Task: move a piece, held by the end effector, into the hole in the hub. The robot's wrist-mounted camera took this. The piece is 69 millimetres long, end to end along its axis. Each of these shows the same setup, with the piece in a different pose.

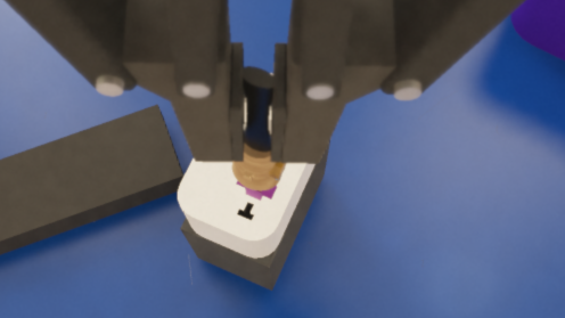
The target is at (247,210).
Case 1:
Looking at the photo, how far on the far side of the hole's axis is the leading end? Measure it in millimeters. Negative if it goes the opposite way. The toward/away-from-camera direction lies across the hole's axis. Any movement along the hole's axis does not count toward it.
-2.7
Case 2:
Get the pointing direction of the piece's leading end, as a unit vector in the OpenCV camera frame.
[0.01, 0.26, 0.97]

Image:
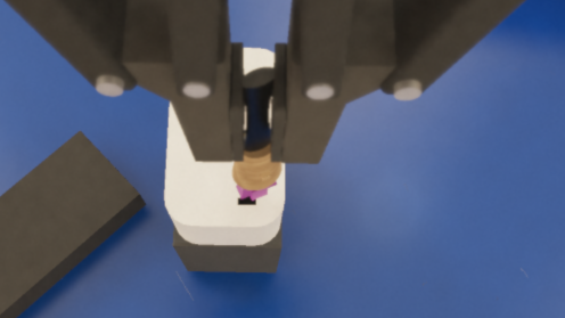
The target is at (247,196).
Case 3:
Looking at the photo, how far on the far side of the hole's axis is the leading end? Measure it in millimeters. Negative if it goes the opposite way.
-0.1
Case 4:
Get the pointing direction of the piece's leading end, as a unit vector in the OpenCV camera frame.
[0.01, 0.26, 0.97]

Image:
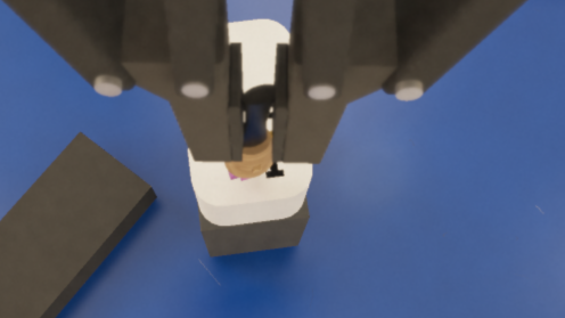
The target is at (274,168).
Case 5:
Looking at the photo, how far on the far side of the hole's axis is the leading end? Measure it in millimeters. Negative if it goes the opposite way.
-2.4
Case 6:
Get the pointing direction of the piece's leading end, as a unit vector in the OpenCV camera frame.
[-0.05, 0.12, 0.99]
